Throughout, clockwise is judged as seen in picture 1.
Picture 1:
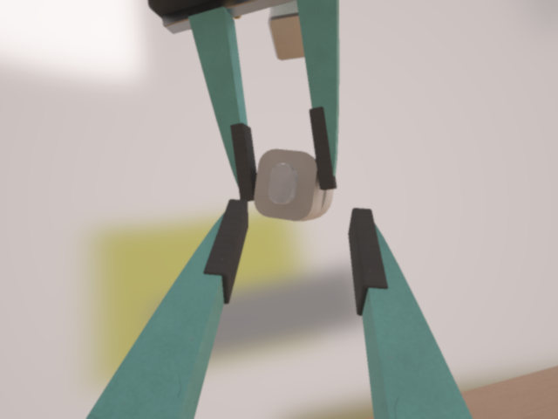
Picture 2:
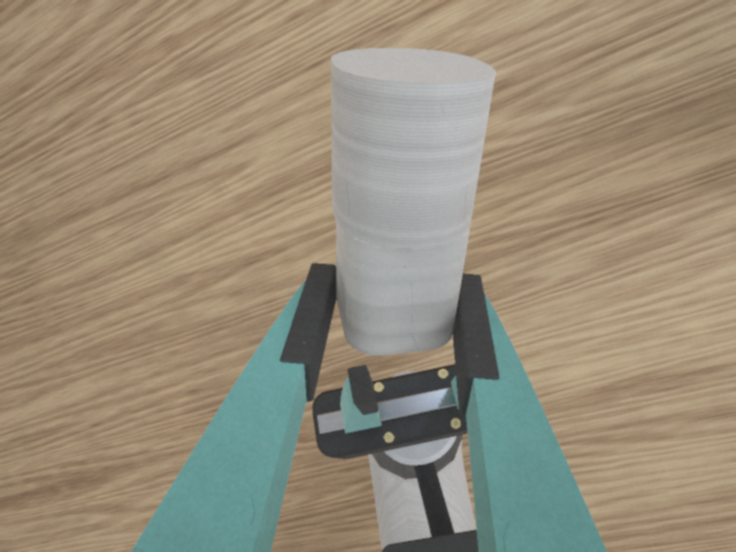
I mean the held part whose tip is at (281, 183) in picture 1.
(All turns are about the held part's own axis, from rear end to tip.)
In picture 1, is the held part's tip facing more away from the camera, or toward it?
toward
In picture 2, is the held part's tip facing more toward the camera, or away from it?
away
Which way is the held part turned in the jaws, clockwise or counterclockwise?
clockwise
